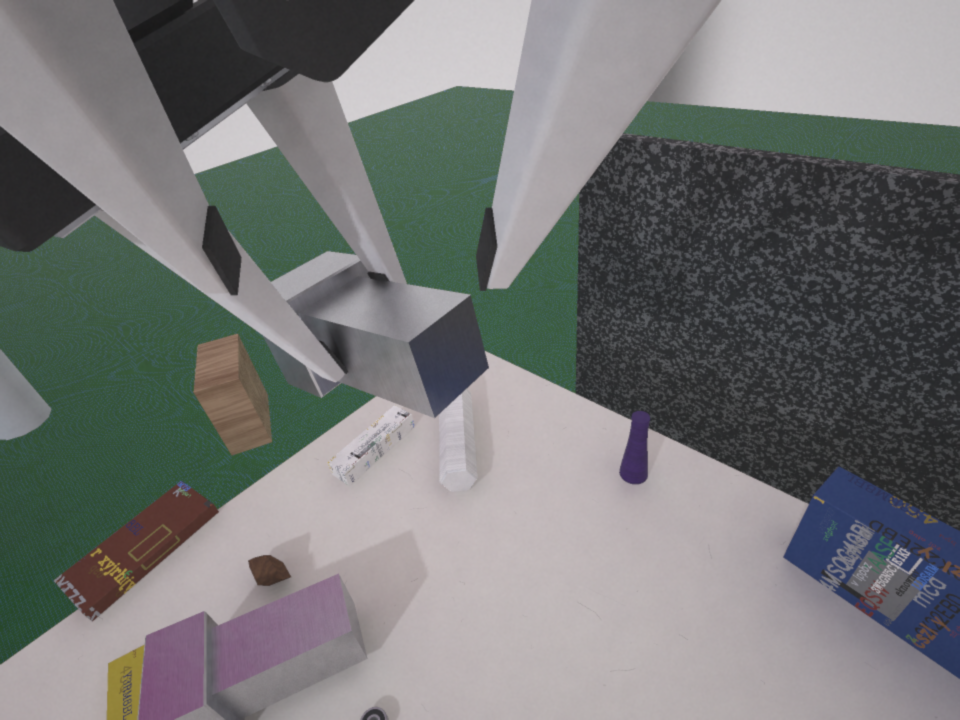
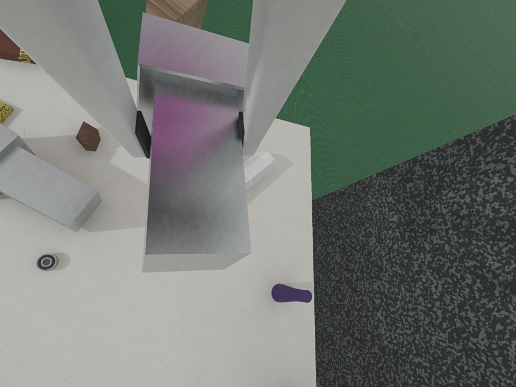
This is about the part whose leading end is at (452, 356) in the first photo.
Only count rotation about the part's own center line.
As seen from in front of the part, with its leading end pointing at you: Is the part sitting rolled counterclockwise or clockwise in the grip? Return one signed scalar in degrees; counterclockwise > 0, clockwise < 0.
-15
